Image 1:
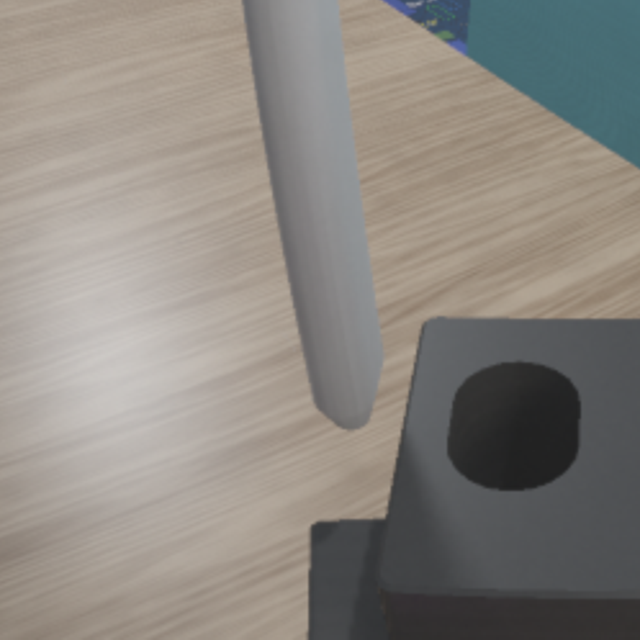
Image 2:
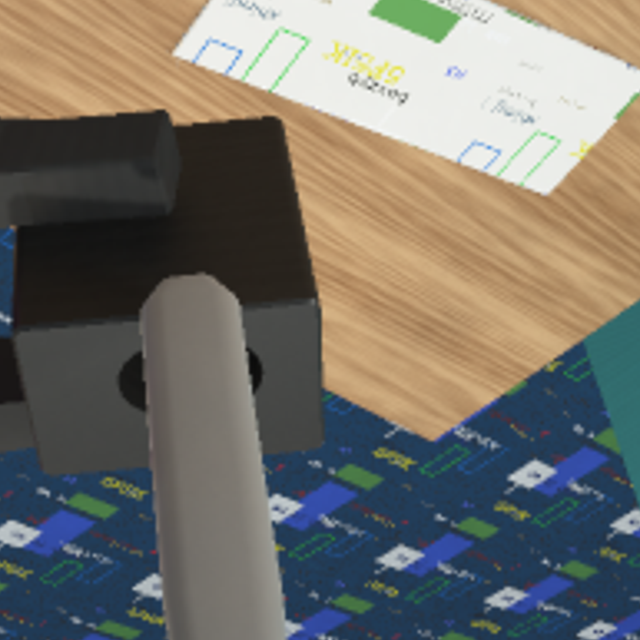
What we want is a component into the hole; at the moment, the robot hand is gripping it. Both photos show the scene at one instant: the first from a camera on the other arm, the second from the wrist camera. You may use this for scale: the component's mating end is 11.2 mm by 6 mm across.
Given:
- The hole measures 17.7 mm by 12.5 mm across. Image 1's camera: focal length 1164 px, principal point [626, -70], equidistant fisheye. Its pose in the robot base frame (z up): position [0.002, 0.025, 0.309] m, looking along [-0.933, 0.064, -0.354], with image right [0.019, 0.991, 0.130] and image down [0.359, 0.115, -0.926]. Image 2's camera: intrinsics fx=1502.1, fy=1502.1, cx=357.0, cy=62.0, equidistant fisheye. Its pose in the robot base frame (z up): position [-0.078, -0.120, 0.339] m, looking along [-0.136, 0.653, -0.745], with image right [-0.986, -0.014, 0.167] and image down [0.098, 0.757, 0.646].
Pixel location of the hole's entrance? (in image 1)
[514, 423]
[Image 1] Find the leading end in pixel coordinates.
[354, 405]
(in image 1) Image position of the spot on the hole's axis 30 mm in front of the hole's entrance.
[497, 165]
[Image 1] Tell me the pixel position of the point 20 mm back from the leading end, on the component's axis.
[326, 244]
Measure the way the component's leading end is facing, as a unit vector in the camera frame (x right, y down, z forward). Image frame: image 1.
[0.00, 0.93, 0.37]
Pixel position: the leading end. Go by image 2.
[187, 287]
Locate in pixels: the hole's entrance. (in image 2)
[190, 378]
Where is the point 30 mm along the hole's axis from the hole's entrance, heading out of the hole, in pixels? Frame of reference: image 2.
[212, 573]
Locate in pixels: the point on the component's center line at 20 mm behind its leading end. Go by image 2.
[201, 413]
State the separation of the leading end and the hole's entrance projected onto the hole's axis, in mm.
0.8
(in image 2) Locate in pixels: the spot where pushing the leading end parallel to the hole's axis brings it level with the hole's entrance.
[187, 282]
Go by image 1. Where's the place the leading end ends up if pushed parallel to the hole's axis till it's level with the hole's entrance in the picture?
[355, 411]
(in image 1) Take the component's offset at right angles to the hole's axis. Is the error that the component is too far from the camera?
Yes
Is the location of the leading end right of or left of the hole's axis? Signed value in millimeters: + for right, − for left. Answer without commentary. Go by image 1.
-15.1
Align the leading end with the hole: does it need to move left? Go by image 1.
no
